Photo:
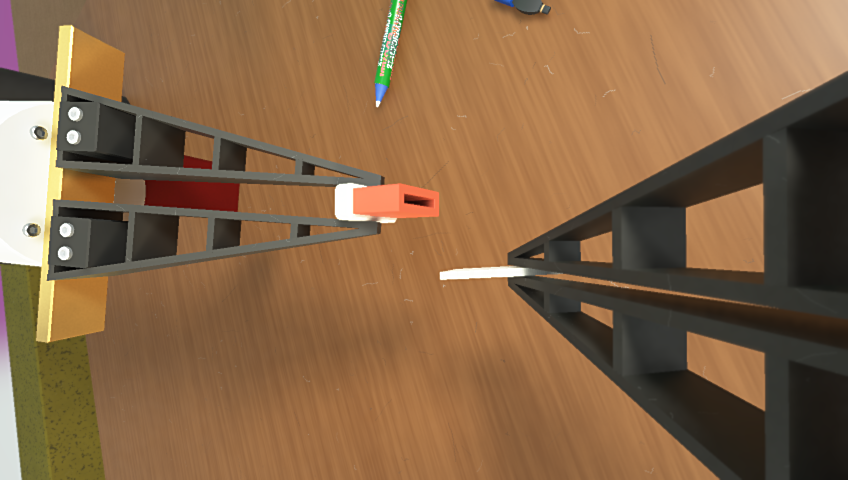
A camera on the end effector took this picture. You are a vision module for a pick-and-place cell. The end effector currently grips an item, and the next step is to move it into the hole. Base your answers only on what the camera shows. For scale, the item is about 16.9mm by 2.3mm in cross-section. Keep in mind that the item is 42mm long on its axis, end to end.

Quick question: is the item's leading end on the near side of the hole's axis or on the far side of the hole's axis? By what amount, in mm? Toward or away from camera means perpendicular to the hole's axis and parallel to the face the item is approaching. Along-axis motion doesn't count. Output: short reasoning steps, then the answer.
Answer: Tip at x=448, y=274, hole at x=420, y=201
Gap along the axis ≈ 1.6 mm
Pushed straight in, it lands at x=444, y=273
Its miss has a component of 23.0 px to the far side
Scale that way ≈ 1.59 px/mm
Offset = 23.0 / 1.59 = 14.5 mm
=> 14.5 mm to the far side
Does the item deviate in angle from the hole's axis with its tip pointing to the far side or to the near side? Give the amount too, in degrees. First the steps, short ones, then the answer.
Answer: If it were straight, the item would be seen about 61° from end-on
It's seen about 71° from end-on
Its back end leans 71 - 61 = 10° to the far side, so its tip points to the near side
=> 10° to the near side
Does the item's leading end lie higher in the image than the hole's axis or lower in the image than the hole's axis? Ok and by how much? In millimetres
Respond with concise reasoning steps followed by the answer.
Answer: Tip at x=448, y=274, hole at x=420, y=201
Gap along the axis ≈ 1.6 mm
Pushed straight in, it lands at x=444, y=273
Its miss has a component of 72.8 px toward the bottom of the picture
Scale that way ≈ 3.09 px/mm
Offset = 72.8 / 3.09 = 23.6 mm
=> 23.6 mm lower
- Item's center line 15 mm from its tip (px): x=492, y=271
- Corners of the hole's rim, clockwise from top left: x=404, y=193, x=434, y=199, x=434, y=207, x=404, y=203
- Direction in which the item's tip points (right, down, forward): [-0.92, 0.08, 0.38]
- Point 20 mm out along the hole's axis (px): x=480, y=197
